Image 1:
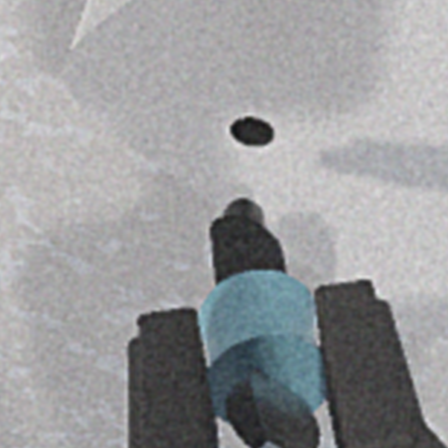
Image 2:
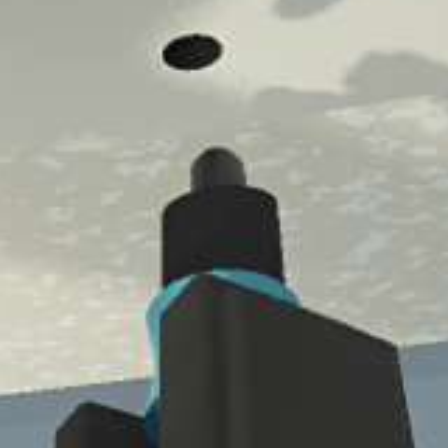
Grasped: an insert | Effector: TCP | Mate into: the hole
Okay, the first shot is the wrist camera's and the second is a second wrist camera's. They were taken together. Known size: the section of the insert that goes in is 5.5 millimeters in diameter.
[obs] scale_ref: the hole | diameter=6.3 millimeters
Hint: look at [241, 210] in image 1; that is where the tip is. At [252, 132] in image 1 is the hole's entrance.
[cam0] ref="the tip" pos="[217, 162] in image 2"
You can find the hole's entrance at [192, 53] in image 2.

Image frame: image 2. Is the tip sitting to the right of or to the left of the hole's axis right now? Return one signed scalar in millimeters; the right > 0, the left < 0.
1.3

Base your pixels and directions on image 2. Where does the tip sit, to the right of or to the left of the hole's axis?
Right

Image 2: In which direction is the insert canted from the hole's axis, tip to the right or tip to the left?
Right

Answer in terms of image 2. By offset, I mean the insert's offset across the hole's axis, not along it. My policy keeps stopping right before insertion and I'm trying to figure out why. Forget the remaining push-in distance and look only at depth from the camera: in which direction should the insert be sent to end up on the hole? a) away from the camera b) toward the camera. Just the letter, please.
b

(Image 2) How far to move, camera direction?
0.9 mm toward the camera.

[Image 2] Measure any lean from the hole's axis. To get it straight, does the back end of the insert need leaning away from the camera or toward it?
Away from the camera

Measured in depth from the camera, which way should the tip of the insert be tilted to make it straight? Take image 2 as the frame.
Toward the camera
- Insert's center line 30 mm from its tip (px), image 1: [267, 381]
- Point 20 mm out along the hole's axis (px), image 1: [231, 253]
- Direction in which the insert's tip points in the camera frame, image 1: [-0.09, -0.45, 0.89]
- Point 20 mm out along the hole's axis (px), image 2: [211, 233]
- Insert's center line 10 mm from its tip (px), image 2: [220, 236]
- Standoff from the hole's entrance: 12.2 mm
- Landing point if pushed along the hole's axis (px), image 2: [205, 56]
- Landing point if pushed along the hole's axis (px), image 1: [253, 139]
